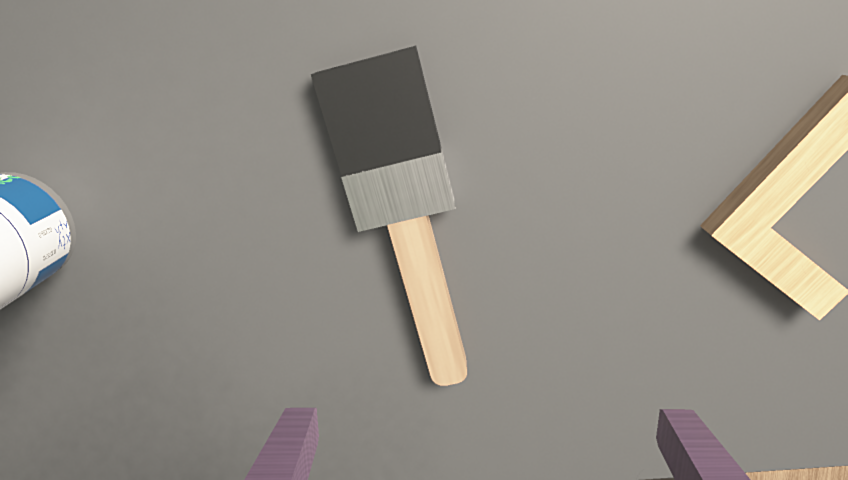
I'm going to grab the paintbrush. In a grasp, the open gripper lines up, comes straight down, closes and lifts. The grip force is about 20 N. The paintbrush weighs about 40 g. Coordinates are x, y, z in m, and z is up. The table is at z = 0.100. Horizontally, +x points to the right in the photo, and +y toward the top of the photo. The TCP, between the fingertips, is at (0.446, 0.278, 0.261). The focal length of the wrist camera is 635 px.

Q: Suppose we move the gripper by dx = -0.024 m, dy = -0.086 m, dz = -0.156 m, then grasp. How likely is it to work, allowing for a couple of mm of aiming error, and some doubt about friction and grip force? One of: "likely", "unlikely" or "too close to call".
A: unlikely

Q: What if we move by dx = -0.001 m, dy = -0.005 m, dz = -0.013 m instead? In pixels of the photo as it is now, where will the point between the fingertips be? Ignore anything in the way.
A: (479, 407)

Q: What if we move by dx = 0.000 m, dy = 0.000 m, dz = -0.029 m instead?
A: (479, 358)

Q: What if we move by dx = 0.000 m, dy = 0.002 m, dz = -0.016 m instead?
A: (482, 376)

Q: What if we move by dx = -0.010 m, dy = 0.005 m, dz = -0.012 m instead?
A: (443, 374)
